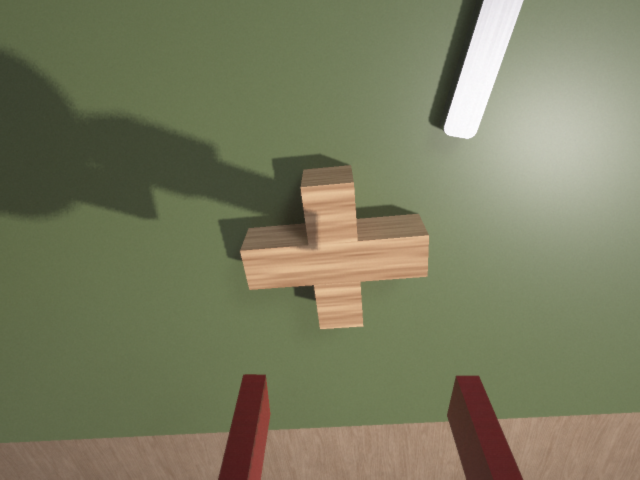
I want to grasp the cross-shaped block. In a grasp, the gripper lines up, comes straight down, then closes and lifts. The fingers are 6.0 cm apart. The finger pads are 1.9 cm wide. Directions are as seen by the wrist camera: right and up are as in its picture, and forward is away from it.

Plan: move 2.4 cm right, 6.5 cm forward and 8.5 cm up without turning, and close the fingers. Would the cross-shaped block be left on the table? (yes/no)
yes
